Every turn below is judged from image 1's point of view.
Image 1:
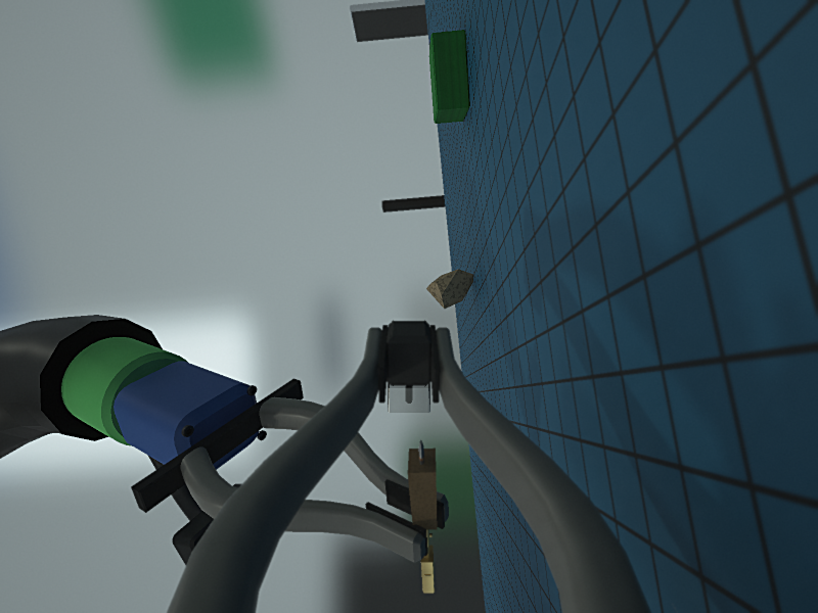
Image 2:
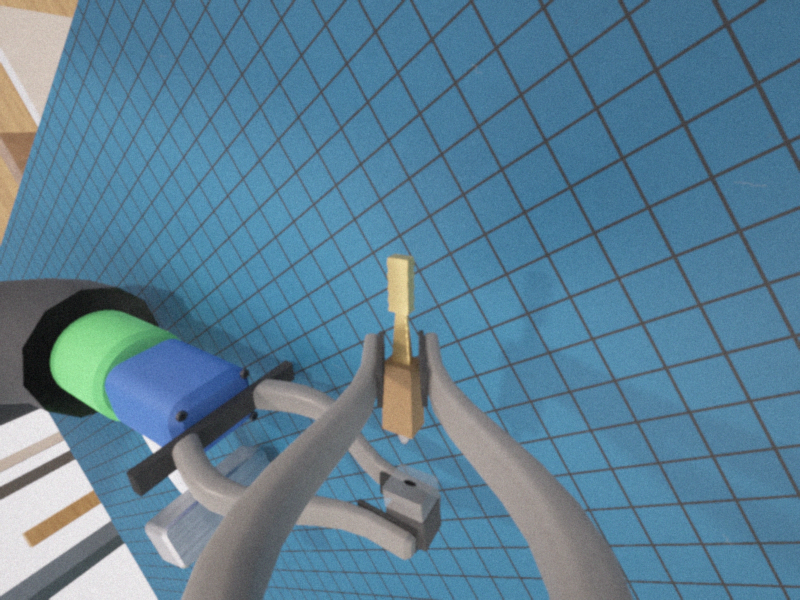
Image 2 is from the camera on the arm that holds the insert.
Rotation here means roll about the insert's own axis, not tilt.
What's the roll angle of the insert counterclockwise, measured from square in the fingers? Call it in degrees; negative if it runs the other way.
29.3
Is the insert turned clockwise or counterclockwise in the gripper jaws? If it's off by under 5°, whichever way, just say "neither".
counterclockwise
